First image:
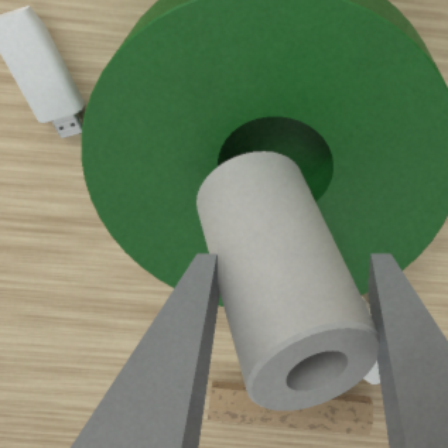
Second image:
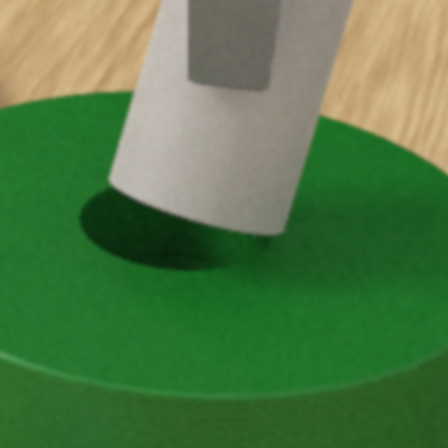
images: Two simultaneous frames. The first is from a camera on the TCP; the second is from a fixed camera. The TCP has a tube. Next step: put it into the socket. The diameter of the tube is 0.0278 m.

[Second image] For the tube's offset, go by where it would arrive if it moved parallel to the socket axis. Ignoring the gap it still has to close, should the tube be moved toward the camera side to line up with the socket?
No
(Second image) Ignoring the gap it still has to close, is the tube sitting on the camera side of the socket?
Yes
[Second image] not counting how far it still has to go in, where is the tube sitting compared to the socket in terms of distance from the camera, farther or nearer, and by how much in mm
nearer, 6.4 mm
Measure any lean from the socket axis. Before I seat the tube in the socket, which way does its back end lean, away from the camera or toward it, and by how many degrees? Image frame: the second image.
Away from the camera, by 17.4 degrees.
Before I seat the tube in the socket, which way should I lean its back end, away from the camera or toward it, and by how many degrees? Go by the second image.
Toward the camera, by 17.4 degrees.
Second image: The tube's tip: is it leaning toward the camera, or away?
toward
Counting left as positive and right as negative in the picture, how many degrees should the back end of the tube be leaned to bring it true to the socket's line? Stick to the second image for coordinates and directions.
11.8°
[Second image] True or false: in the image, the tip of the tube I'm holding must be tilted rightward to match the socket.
True
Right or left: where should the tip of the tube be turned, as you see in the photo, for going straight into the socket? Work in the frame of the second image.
right
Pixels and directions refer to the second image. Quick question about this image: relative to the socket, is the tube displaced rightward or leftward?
It's displaced rightward.
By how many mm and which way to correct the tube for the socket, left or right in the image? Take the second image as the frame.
2.8 mm left
